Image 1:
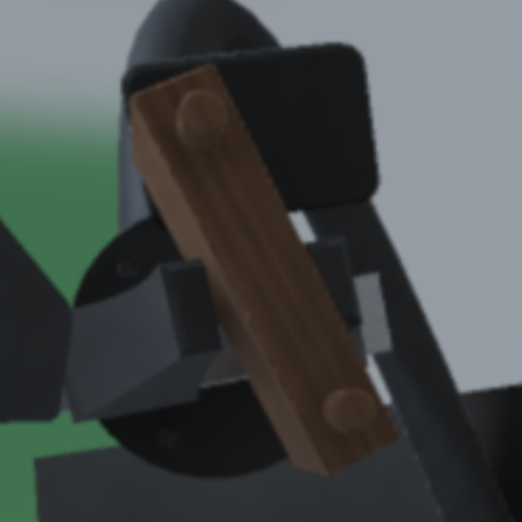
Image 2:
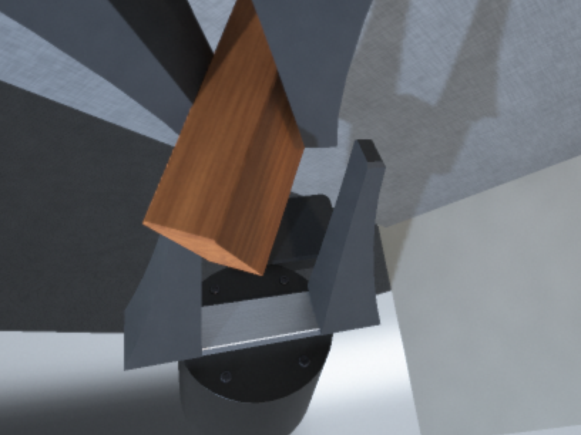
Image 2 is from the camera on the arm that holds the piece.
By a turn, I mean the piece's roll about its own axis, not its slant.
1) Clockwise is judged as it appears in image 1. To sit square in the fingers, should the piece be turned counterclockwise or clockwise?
clockwise
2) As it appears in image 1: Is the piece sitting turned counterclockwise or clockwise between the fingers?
counterclockwise
